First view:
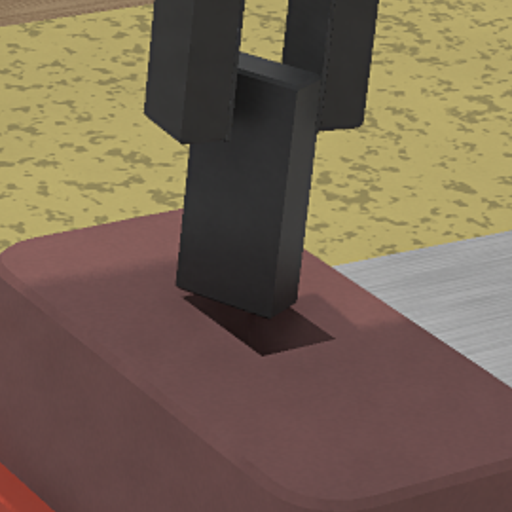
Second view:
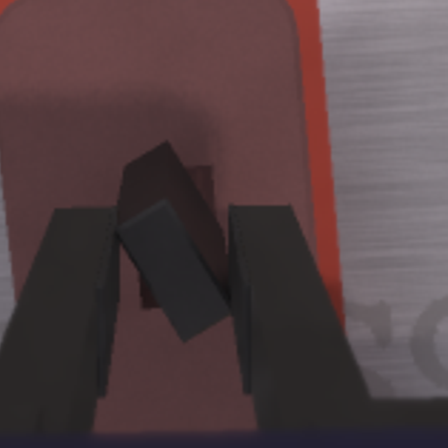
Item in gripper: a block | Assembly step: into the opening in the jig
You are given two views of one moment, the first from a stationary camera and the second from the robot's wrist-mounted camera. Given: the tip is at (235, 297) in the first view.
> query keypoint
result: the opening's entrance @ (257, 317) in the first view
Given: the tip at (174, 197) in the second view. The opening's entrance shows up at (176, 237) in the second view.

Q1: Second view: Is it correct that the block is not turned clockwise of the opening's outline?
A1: Yes

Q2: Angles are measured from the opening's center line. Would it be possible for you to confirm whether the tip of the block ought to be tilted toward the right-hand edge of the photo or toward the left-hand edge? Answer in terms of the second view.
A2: It ought to be tilted toward the right-hand edge.

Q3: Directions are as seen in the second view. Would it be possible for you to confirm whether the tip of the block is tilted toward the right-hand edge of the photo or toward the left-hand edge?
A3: It is tilted toward the left-hand edge.

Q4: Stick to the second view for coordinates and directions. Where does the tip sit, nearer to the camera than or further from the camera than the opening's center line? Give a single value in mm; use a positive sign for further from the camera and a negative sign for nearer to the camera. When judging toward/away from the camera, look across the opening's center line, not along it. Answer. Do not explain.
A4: -5.8

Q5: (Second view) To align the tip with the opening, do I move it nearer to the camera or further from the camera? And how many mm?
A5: Further, 5.8 mm

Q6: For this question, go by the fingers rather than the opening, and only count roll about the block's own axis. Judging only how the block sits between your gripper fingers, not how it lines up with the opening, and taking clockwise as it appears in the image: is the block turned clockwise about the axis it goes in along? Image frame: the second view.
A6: No

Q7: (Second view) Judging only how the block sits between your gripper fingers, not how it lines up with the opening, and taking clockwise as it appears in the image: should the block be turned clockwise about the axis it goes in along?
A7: Yes
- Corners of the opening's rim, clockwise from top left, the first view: (181, 297), (253, 281), (336, 339), (262, 356)
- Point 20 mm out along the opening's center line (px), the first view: (267, 181)
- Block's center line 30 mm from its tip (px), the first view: (258, 92)
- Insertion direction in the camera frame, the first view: [-0.07, 0.91, 0.42]
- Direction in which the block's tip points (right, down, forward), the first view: [-0.10, 0.91, 0.39]
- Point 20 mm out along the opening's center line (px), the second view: (170, 283)
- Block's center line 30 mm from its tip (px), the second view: (174, 262)
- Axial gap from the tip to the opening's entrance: 0.4 mm
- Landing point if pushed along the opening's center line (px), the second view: (174, 196)
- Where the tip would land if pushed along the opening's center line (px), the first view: (235, 300)

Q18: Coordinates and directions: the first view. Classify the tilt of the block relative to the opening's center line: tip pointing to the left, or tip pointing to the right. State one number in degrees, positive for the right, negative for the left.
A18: -2

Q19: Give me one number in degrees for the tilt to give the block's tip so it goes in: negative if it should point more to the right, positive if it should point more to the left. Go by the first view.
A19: -2°

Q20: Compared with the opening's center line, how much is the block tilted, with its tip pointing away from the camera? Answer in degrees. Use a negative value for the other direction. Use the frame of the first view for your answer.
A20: -1
